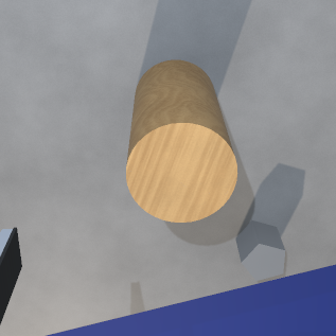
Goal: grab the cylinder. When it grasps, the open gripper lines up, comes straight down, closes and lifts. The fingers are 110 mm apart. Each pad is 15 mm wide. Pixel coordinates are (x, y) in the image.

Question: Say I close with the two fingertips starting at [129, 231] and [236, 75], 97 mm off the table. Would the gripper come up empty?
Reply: No
